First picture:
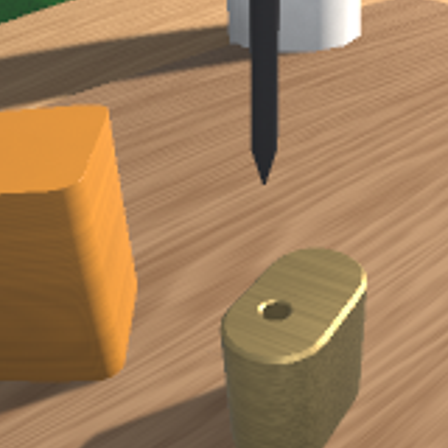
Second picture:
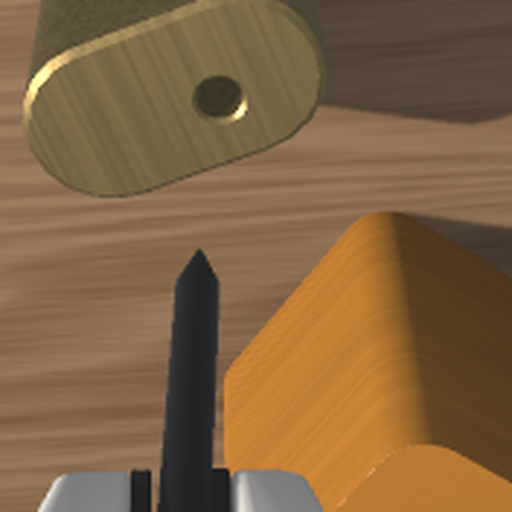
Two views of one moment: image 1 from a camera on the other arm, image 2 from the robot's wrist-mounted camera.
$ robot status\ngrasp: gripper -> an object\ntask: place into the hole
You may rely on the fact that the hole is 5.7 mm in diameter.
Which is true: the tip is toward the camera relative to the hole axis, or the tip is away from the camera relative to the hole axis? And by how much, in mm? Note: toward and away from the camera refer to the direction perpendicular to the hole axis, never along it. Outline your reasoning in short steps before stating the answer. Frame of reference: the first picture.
The first picture: tip at (264, 183), hole at (275, 309)
The second picture: tip at (199, 251), hole at (219, 99)
Let g be the gap along the axis, d the offset away from the first picture's camera, and s the offset to the right in the first picture
s ≈ -1.2 mm
In the first picture it looks 23.3 mm out along the axis: 0.76 g + 0.65 d = 23.3
In the second picture it looks -2.6 mm across the axis (right is positive): -0.6 d - 0.8 s = -2.6
Solving: g = 25.6 mm, d = 5.9 mm
Answer: Away, 5.9 mm

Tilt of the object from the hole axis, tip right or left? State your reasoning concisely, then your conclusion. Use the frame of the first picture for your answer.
Tip at (264, 183)
30 mm back along its center line: (264, 26)
If it were straight, that would be at (257, 26)
The difference has a component of 7.2 px right
At about 6.04 px/mm, that's 7.2 / 6.04 = 1.2 mm
Its rear end leans asin(1.2 / 30) = 2° that way, so its tip points left
Answer: Left

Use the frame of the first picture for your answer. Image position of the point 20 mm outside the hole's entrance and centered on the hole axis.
(272, 226)

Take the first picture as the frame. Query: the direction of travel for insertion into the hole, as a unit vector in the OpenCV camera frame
[0.03, 0.86, 0.51]

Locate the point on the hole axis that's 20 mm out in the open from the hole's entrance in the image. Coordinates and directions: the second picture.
(221, 183)

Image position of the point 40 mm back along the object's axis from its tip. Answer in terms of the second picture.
(186, 475)

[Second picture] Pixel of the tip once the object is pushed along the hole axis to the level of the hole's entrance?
(199, 139)

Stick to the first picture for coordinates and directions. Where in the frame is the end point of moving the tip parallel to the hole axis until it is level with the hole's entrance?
(268, 291)
